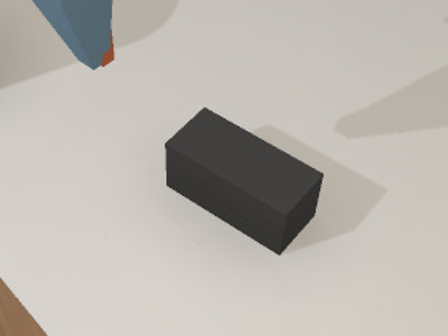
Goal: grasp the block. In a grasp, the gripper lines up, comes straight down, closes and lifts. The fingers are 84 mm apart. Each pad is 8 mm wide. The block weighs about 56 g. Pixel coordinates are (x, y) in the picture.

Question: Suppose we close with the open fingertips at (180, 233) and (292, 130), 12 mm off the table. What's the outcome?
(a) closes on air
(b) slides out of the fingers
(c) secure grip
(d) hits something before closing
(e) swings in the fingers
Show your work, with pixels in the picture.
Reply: Way in: clear.
The fingers overlap it by 19 mm from their tips.
Width at the pads: 29 mm
Once gripped, the pads press on it head-on.
Weight: about 56 g
Center of mass: (241, 180), 2 mm horizontally from the middle of where it's gripped
The pads can hold that.
Answer: c
